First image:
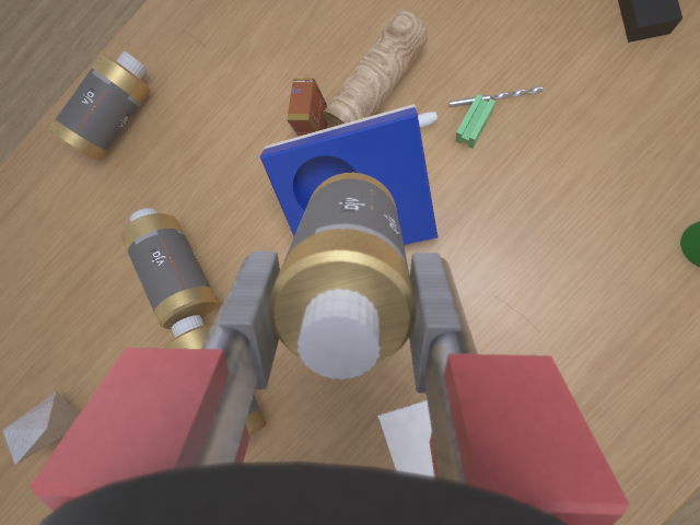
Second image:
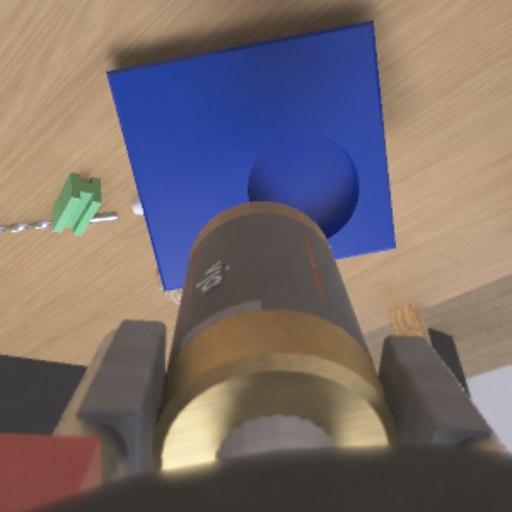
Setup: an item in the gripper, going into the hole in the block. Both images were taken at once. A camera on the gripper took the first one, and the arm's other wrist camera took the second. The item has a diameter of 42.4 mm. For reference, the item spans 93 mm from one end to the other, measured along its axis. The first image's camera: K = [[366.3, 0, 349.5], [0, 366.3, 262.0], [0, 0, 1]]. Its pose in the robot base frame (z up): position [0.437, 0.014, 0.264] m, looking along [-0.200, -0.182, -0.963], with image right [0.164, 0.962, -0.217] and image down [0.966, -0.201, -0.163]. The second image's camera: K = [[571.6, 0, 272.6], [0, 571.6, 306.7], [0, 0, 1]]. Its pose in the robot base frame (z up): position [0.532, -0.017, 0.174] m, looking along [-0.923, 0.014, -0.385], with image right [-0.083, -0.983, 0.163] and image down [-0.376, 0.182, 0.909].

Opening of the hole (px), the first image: (327, 189)
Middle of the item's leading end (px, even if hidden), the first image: (351, 215)
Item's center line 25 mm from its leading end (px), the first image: (349, 237)
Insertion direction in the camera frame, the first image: [0.03, -0.58, 0.82]
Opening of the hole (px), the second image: (303, 190)
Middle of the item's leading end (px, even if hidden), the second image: (261, 268)
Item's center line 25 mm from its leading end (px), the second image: (264, 308)
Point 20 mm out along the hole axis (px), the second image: (309, 200)
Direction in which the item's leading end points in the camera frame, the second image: [-0.05, -0.47, 0.88]
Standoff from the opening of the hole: 6.07 cm
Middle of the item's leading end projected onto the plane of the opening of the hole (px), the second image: (255, 221)
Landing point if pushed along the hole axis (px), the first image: (354, 168)
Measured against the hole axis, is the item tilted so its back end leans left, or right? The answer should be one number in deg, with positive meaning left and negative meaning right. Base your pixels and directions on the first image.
+1
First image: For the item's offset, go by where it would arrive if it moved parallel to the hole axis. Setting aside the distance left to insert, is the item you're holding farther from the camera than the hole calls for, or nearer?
Nearer
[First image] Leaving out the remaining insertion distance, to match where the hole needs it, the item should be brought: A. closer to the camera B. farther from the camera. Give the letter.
B
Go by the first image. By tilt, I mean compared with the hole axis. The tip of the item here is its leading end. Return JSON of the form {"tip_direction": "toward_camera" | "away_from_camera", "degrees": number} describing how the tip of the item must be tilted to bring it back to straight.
{"tip_direction": "toward_camera", "degrees": 6}
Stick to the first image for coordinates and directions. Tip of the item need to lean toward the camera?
Yes
